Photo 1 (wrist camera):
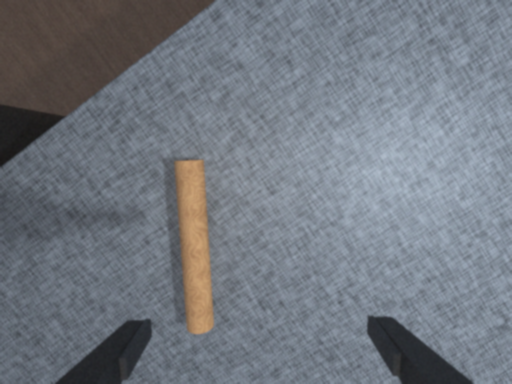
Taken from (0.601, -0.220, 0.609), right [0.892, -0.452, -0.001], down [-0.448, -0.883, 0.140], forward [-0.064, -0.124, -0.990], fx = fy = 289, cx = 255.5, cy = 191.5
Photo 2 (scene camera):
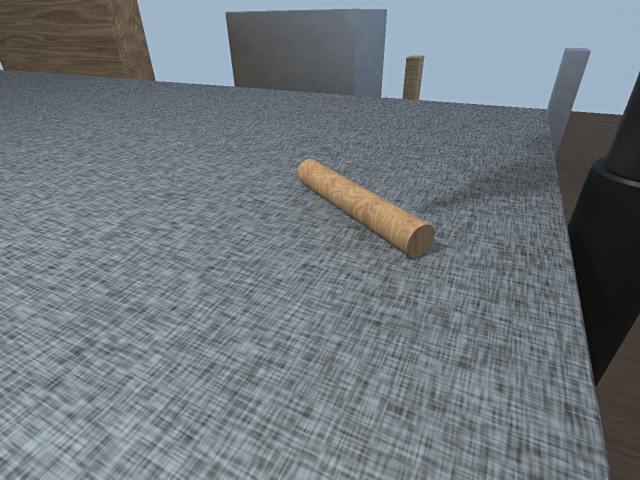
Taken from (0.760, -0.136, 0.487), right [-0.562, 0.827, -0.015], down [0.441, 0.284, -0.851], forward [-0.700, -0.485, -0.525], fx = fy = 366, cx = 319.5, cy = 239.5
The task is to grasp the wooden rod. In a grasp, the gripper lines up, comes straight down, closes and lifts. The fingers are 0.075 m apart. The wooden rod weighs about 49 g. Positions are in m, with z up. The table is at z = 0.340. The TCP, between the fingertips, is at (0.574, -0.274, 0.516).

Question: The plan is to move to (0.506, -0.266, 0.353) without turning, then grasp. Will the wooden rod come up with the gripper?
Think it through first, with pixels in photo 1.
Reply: Open fingertips: (146, 244) and (228, 242)
Their height above the table: 0.013 m
Way in: clear.
The fingers overlap it by 0.013 m from their tips.
Width at the pads: 0.025 m
Once gripped, the pads press on it head-on.
Weight: about 49 g
Center of mass: (194, 246), 0.003 m horizontally from the middle of where it's gripped
The pads can hold that.
Answer: Yes
